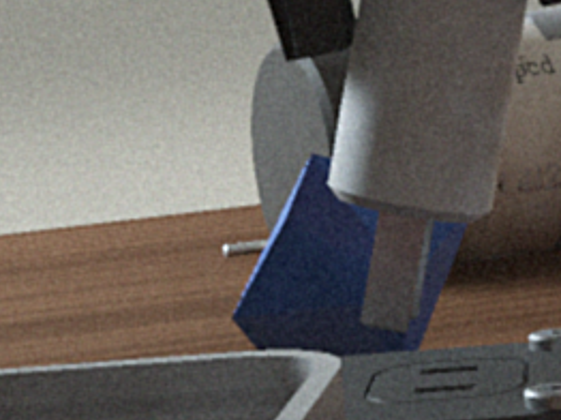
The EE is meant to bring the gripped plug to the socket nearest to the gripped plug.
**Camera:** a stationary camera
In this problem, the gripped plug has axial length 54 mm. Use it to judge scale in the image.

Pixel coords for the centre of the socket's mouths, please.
(447, 379)
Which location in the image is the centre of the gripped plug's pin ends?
(389, 321)
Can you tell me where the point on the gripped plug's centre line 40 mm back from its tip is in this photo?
(438, 32)
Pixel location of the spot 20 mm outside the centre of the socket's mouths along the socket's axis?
(432, 231)
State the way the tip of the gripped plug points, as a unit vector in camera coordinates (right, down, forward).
[-0.16, 0.98, 0.05]
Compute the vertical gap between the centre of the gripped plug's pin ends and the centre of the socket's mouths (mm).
7.8 mm
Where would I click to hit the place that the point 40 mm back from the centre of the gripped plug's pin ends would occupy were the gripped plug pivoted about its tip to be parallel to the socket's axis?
(359, 29)
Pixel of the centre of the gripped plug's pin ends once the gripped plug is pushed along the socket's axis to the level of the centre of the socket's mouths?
(395, 378)
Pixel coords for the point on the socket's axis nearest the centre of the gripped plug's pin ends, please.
(441, 321)
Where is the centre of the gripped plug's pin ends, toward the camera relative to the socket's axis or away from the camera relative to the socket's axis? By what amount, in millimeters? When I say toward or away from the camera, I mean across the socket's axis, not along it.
Away, 3.6 mm
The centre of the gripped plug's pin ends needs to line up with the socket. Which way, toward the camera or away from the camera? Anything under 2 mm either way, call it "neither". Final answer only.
Toward
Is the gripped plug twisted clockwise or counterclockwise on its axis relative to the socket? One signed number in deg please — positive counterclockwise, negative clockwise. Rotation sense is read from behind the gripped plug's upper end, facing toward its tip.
-2
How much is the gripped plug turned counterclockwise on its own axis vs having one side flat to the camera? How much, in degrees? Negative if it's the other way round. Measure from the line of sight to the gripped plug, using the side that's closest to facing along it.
-5
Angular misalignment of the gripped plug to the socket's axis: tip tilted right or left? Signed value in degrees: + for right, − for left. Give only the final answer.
-15
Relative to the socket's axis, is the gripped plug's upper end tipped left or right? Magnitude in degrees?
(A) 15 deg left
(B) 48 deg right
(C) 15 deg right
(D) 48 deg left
C
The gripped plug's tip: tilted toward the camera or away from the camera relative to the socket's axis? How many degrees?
0 deg
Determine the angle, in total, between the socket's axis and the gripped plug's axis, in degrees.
15 deg
